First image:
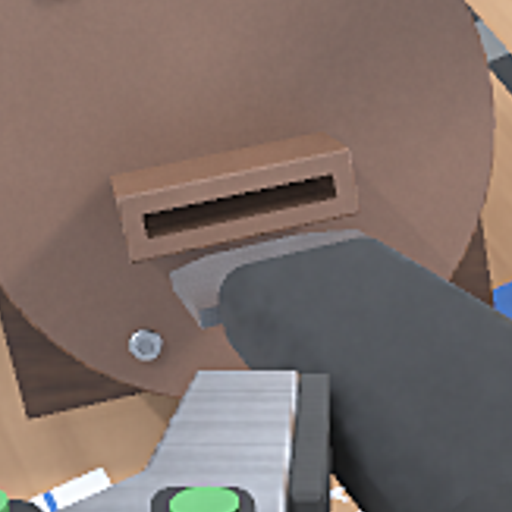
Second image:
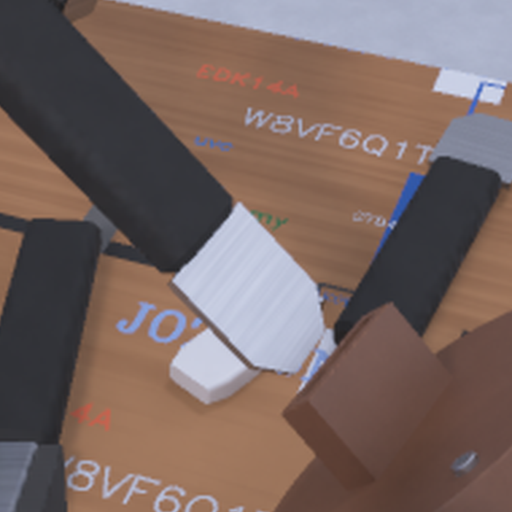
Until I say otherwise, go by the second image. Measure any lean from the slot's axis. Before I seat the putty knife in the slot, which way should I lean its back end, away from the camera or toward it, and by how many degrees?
Away from the camera, by 3 degrees.
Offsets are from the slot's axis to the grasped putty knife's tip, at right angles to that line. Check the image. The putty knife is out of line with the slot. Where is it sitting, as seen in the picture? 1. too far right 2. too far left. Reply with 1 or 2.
2
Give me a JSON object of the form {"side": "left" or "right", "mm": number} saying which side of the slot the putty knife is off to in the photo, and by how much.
{"side": "left", "mm": 3.9}
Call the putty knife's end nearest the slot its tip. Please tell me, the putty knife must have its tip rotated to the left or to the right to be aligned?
To the left.
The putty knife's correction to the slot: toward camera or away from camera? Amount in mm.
Toward camera, 4.1 mm.
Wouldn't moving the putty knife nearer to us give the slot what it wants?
Yes
